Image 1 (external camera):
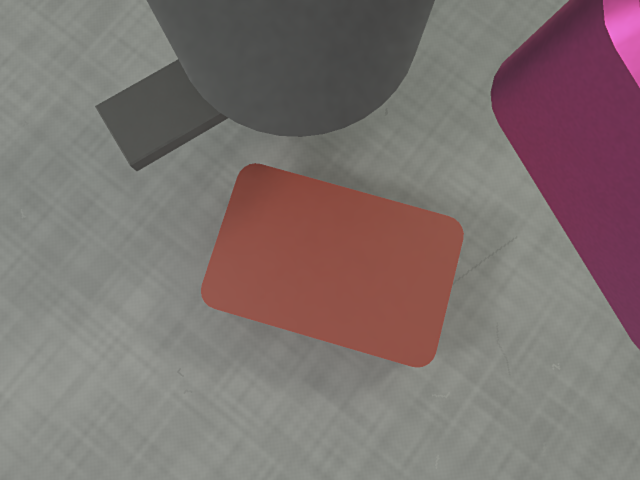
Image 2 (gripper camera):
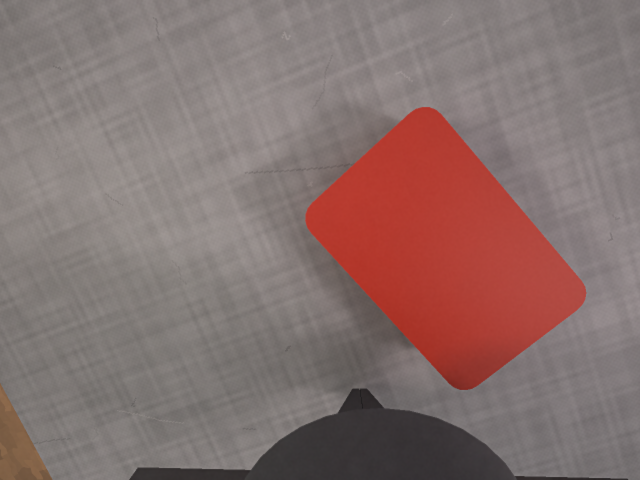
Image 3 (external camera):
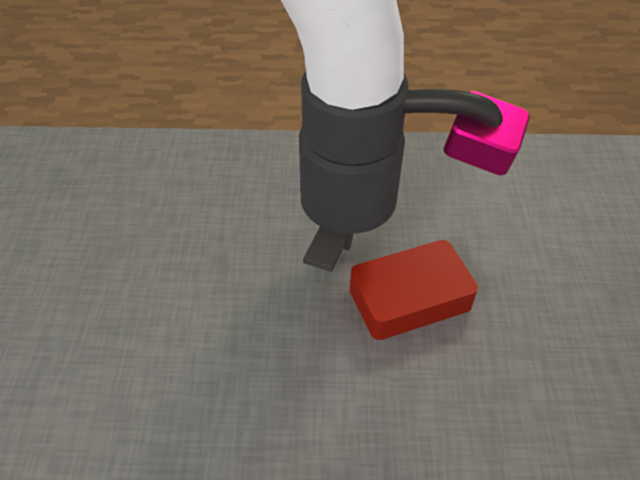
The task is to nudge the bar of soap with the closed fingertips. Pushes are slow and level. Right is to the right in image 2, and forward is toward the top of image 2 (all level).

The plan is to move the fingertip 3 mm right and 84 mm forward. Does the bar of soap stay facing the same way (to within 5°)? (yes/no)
no
